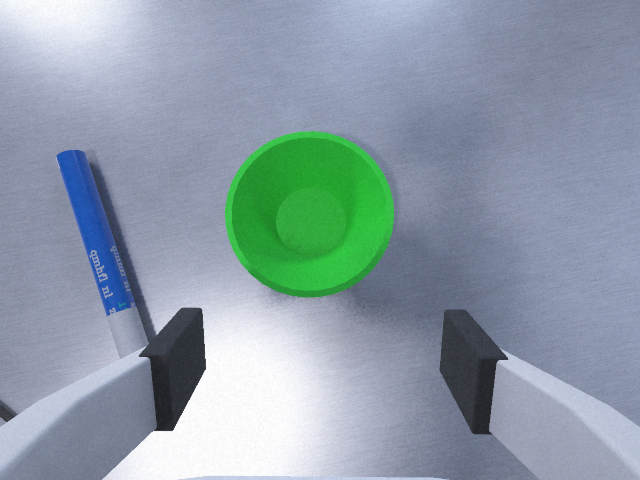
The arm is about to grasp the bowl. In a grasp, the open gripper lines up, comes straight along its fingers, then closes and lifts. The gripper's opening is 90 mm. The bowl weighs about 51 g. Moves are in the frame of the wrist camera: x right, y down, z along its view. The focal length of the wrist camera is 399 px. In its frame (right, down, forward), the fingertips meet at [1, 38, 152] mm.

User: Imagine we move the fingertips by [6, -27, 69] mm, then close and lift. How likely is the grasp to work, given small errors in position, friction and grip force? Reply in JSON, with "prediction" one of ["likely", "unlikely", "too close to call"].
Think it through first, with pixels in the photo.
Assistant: Open fingertips: [252, 260] and [415, 261]
Their height above the table: 21 mm
Way in: a finger hits the bowl at [246, 268].
Answer: {"prediction": "unlikely"}

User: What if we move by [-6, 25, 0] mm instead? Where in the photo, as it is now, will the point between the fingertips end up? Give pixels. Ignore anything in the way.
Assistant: [306, 406]

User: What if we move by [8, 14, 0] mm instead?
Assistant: [345, 376]
